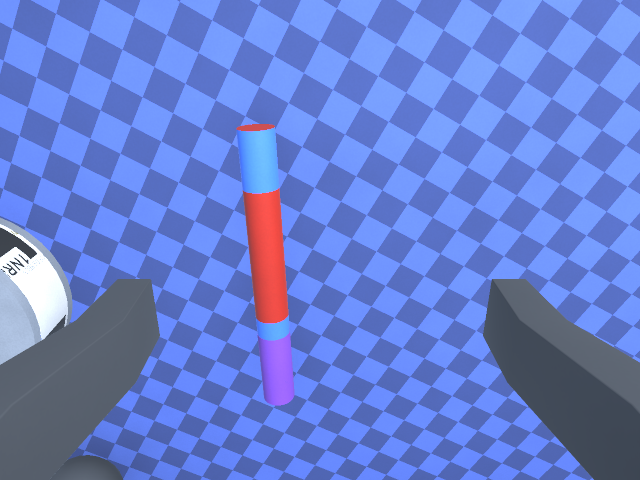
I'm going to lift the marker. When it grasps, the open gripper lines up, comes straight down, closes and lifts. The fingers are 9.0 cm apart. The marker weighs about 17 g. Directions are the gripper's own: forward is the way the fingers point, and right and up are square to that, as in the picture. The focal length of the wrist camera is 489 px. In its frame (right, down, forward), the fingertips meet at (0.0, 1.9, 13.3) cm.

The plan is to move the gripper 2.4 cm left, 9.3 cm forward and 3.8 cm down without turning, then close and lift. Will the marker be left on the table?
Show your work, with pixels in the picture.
Open fingertips: (177, 274) and (365, 274)
Their height above the table: 0.5 cm
Way in: clear.
The fingers overlap it by 1.2 cm from their tips.
Width at the pads: 1.6 cm
Once gripped, the pads press on it head-on.
Weight: about 17 g
Center of mass: (268, 278), 0.0 cm horizontally from the middle of where it's gripped
The pads can hold that.
Answer: No

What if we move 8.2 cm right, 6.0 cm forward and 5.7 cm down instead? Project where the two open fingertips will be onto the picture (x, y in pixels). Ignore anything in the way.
(408, 347) and (617, 347)

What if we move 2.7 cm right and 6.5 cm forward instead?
(276, 220) and (505, 220)

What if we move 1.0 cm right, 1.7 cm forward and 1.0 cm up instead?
(202, 248) and (507, 248)

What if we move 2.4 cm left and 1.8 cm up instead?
(54, 247) and (405, 246)
